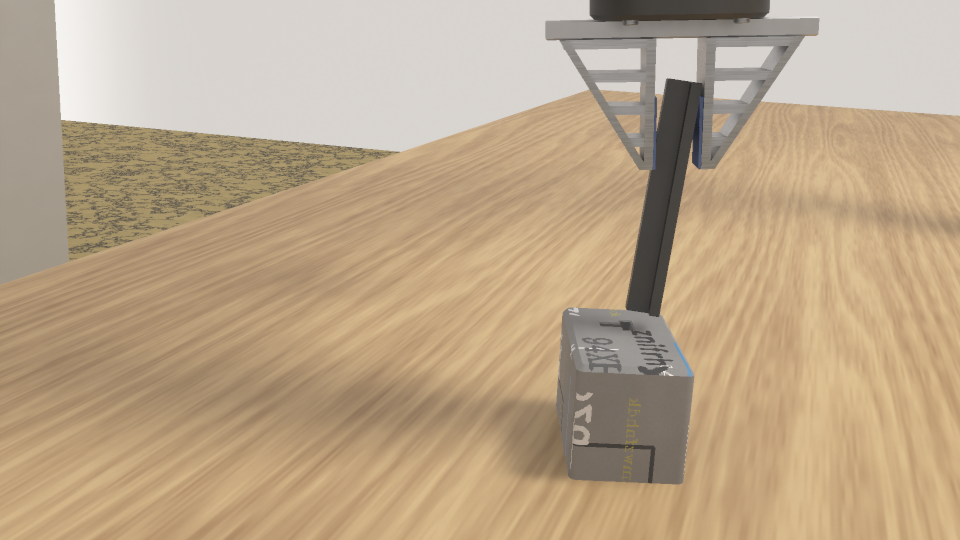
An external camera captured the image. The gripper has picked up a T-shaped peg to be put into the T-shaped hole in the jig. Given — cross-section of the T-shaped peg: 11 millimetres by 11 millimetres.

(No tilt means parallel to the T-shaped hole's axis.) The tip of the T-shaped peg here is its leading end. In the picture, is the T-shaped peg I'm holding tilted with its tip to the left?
Yes
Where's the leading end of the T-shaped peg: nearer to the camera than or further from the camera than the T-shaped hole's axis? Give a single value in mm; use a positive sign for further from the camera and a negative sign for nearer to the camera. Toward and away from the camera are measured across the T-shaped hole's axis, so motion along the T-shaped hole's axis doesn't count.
-3
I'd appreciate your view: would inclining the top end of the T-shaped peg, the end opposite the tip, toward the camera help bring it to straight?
Yes
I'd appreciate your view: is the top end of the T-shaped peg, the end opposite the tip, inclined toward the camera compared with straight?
No
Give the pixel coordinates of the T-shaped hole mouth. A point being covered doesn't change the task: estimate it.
[616, 324]
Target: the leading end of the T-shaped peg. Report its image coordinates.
[641, 311]
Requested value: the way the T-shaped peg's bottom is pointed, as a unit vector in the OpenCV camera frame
[-0.15, 0.97, 0.20]
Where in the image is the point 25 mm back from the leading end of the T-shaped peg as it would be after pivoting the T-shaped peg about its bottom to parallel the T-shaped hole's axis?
[647, 240]
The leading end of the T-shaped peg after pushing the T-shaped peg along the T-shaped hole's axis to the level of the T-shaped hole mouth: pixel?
[639, 329]
